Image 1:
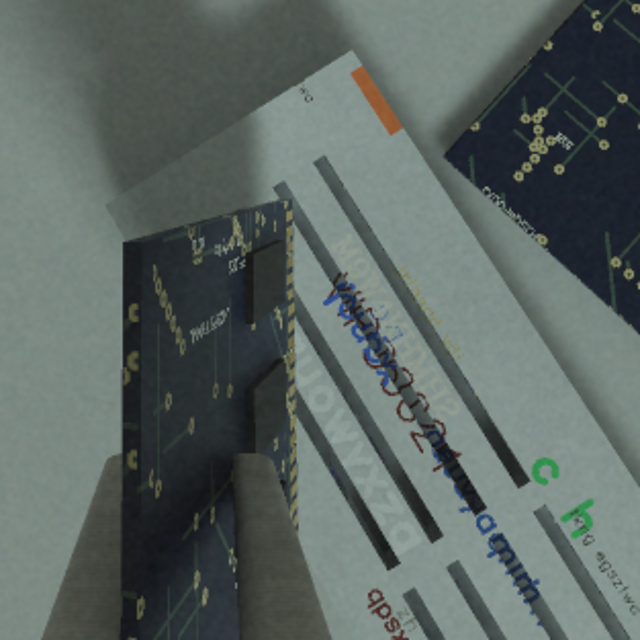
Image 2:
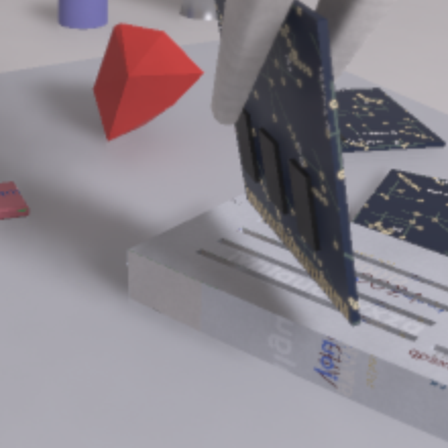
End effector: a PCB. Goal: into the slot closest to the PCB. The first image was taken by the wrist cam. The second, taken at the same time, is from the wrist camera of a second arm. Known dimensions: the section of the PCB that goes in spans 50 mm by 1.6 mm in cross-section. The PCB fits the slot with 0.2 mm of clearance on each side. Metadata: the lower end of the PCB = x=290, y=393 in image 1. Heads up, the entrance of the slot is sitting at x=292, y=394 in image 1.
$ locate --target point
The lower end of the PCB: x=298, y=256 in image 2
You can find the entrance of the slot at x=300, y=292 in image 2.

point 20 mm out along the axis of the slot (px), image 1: x=293, y=436
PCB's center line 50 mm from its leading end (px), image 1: x=153, y=556
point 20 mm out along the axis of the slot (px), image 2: x=308, y=196
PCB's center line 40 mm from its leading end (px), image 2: x=269, y=60
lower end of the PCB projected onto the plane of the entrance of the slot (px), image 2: x=295, y=288
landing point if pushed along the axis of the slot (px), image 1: x=290, y=381
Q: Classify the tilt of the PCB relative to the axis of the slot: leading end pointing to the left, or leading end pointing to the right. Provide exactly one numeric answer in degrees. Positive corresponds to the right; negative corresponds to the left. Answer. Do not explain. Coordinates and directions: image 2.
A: 11
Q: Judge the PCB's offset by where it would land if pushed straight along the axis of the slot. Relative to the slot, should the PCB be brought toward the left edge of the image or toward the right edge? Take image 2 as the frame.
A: It should be brought toward the right edge.
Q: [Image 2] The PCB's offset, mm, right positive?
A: -1.0 mm
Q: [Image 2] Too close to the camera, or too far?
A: Too far.
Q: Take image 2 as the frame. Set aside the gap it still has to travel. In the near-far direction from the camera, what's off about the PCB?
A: It's too far from the camera.
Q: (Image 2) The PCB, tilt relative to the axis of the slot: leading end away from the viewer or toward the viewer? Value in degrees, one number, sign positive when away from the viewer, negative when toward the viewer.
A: 7
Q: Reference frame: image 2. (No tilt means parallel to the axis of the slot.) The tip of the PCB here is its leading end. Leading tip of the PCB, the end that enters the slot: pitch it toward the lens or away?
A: Toward the lens
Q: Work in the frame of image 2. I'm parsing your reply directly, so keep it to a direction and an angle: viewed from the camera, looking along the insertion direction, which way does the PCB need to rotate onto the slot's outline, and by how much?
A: counterclockwise 32°
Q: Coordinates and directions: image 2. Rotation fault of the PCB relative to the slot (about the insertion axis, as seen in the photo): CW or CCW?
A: CW
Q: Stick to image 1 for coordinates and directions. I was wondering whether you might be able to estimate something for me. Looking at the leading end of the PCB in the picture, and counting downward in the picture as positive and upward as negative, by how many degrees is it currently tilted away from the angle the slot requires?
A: -2°
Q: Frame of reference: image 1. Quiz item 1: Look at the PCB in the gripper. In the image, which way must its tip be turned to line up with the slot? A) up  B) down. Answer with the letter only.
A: B
